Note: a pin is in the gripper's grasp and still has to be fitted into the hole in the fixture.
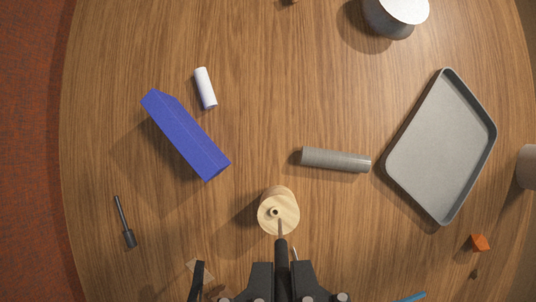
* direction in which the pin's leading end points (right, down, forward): [0.02, -0.20, 0.98]
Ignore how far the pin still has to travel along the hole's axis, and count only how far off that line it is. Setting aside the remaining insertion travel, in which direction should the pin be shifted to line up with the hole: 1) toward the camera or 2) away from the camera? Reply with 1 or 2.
2
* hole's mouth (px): (275,212)
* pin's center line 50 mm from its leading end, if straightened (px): (281,243)
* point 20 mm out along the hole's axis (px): (275,219)
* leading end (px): (279,217)
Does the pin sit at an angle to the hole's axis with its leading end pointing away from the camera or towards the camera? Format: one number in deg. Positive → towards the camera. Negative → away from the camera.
+9
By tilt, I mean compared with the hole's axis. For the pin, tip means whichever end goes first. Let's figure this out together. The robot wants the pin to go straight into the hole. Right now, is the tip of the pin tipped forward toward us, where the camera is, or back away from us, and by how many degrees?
Forward toward us, 9 degrees.
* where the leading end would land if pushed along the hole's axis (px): (278,206)
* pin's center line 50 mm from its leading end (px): (281,254)
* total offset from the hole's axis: 7 mm
